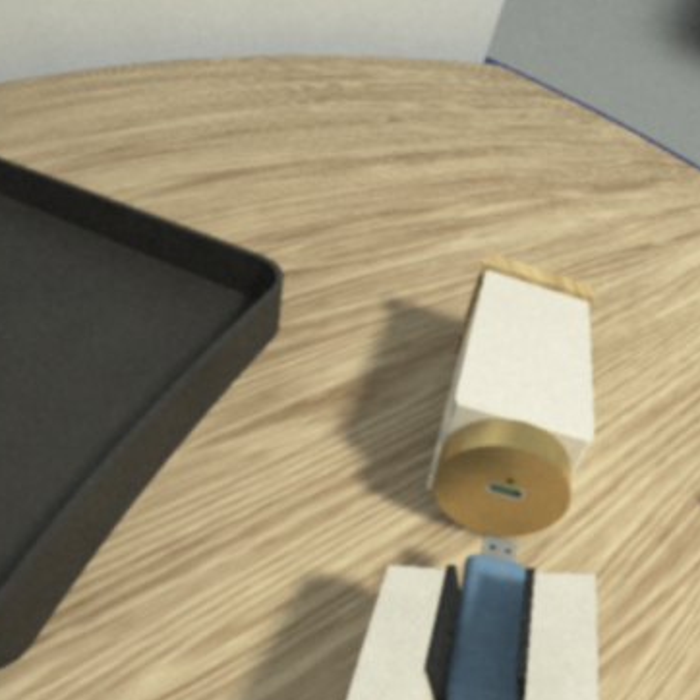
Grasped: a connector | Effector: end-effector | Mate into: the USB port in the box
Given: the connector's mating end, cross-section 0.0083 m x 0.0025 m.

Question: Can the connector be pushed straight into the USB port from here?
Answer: Yes. It's lined up and straight, so guide it straight in.
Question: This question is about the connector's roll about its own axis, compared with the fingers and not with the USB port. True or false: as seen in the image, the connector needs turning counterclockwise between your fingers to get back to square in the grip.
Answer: True
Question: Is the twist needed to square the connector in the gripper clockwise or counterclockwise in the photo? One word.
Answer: counterclockwise
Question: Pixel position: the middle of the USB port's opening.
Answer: [505, 490]
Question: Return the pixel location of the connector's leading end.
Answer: [500, 540]
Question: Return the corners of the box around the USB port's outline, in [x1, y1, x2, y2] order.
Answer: [488, 484, 522, 497]
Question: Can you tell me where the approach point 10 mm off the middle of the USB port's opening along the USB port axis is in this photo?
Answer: [502, 521]
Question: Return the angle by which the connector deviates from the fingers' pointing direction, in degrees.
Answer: 9°
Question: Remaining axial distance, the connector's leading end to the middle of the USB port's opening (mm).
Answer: 15.7 mm
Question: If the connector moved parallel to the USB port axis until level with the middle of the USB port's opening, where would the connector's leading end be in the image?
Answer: [505, 491]
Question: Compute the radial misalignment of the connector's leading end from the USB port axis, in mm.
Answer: 0.2 mm
